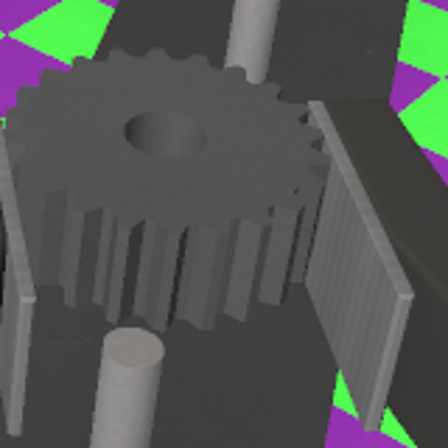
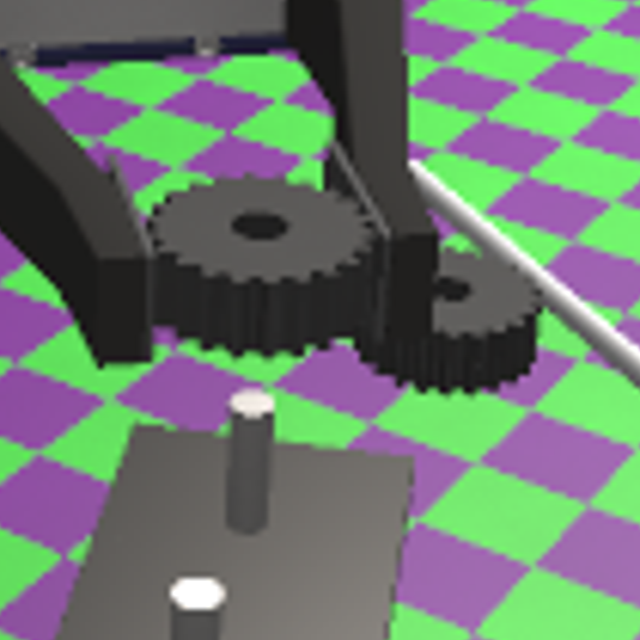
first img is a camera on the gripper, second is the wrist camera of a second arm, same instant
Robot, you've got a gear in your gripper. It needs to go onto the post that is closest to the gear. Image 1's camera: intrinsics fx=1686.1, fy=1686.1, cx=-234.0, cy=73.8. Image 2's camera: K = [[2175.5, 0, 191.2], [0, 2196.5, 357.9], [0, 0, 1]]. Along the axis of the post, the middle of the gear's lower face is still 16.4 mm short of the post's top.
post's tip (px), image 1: [133, 347]
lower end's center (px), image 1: [152, 227]
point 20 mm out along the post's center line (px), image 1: [154, 198]
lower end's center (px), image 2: [256, 300]
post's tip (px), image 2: [252, 402]
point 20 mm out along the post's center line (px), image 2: [258, 277]
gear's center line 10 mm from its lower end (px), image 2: [259, 235]
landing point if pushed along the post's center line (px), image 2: [251, 402]
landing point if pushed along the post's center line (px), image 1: [134, 347]
